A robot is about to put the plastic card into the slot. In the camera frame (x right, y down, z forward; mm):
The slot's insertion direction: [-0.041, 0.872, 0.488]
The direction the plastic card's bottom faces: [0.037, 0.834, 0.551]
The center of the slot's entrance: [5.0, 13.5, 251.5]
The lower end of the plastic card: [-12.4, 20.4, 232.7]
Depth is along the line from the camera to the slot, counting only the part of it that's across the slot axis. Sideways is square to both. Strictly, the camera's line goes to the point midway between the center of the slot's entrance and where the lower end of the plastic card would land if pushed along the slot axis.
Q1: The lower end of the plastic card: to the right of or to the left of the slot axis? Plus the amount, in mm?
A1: Left, 17 mm
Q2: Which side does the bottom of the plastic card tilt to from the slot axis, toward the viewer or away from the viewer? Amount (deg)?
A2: Away, 4°
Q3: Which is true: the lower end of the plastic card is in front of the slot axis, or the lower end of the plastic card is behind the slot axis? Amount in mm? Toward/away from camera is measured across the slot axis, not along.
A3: In front, 20 mm
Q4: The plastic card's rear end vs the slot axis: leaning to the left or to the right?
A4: Left
